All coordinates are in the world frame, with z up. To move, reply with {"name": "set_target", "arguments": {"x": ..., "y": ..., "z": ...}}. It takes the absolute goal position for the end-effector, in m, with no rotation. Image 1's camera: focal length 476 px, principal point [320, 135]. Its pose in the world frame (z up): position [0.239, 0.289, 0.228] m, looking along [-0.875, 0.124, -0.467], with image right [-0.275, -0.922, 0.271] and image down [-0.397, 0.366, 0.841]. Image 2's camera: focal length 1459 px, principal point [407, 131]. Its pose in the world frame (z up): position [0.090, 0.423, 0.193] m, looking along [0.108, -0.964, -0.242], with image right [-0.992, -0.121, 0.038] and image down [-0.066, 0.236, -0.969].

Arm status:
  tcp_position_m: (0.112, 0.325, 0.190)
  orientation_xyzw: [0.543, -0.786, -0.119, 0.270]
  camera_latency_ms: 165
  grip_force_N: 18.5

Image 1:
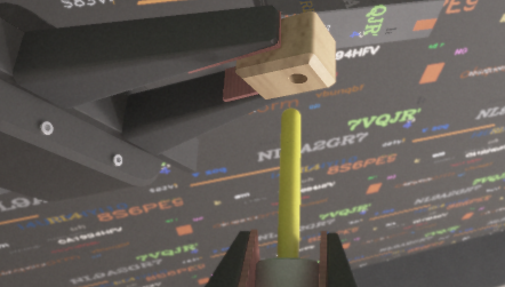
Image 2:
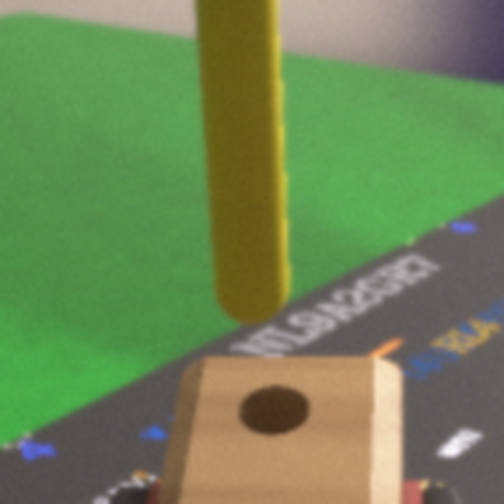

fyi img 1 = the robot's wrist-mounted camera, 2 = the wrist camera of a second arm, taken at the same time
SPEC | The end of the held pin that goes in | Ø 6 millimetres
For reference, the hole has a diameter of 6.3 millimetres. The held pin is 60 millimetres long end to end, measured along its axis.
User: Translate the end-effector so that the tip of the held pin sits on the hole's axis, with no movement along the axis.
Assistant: {"name": "set_target", "arguments": {"x": 0.111, "y": 0.324, "z": 0.190}}
